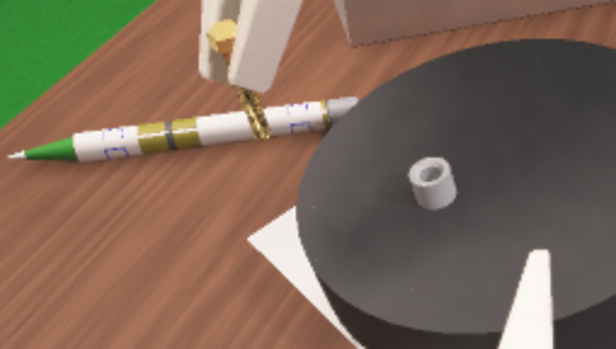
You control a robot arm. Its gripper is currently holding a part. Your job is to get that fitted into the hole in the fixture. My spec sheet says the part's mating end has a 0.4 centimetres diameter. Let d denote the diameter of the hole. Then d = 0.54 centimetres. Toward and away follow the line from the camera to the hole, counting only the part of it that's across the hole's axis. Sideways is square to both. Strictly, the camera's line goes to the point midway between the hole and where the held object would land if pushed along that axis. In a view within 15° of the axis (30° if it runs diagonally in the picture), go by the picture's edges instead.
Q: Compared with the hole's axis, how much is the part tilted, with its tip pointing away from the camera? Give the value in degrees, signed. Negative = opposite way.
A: 2.2

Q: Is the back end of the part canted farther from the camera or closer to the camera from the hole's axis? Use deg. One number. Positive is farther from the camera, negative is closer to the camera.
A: -2.2

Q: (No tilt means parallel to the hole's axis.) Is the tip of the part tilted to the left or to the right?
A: The tip is tilted to the left.

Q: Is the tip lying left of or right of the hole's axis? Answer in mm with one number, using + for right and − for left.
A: -32.3

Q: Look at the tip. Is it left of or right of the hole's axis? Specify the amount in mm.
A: Left, 32.3 mm
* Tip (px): [263, 134]
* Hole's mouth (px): [429, 171]
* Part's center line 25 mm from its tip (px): [227, 40]
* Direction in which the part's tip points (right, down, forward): [0.08, 0.62, 0.78]
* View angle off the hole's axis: 49.5 degrees
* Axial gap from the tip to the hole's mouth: 21.7 mm
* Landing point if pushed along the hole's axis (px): [296, 203]
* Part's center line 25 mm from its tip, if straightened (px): [218, 40]
